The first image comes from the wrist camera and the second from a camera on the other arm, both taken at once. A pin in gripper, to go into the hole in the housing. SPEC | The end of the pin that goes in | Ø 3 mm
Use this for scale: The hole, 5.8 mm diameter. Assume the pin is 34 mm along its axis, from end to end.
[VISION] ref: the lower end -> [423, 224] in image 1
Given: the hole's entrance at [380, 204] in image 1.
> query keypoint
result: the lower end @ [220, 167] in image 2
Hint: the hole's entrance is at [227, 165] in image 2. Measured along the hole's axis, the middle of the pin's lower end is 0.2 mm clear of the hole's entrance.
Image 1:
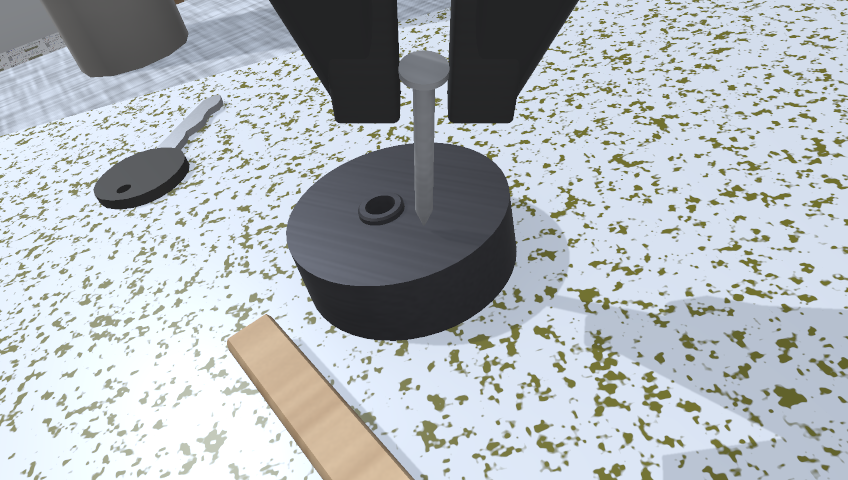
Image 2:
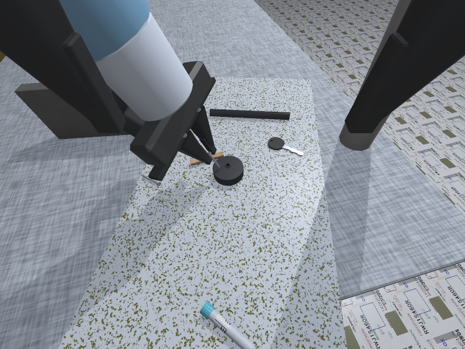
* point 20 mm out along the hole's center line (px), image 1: [350, 109]
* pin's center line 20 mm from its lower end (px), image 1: [423, 143]
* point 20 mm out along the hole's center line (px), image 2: [226, 155]
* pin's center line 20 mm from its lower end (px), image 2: [213, 159]
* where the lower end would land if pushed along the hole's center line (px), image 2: [220, 168]
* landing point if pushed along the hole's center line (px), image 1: [424, 225]
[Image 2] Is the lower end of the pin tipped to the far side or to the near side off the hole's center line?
far side
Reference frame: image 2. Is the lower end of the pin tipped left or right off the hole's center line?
right
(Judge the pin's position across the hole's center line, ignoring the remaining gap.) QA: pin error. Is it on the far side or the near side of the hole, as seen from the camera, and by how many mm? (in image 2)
Near side, 3.4 mm
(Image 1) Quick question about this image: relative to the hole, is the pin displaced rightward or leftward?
It's displaced rightward.
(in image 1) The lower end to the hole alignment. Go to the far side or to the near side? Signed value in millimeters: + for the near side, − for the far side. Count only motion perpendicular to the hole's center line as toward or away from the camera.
-9.6
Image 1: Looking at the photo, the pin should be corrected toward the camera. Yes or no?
No
